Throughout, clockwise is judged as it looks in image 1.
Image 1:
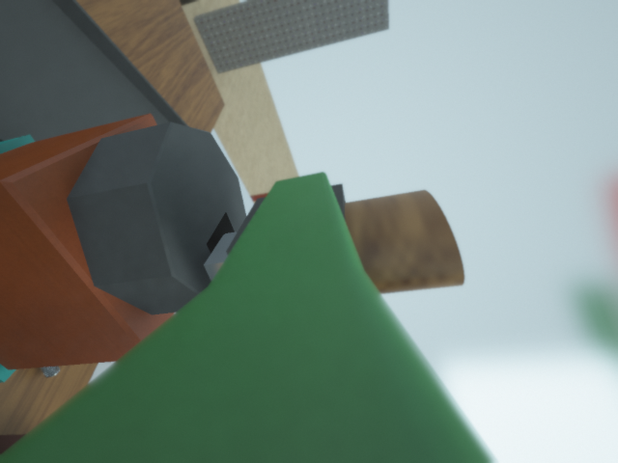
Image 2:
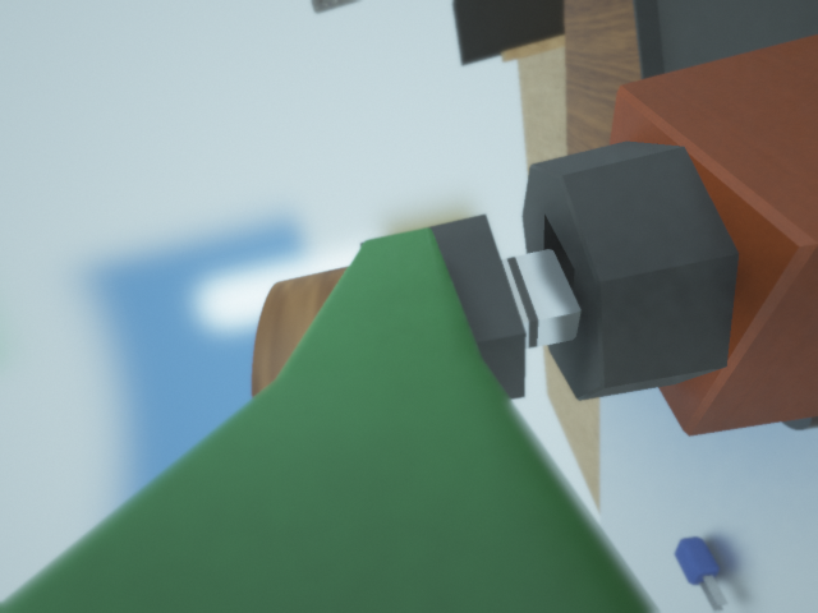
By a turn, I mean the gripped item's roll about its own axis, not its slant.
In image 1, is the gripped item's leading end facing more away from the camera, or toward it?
away

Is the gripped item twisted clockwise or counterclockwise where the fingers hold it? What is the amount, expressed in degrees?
clockwise, 11.2 deg
